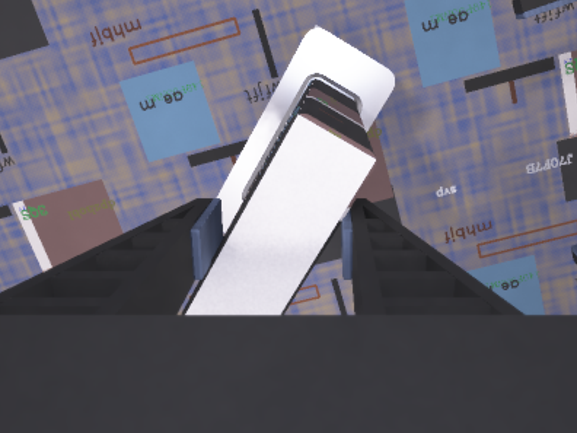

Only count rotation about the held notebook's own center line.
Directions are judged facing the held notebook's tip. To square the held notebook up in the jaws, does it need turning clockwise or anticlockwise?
clockwise
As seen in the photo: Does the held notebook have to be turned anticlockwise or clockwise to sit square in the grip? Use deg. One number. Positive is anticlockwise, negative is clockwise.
30
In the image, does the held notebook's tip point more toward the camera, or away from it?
away
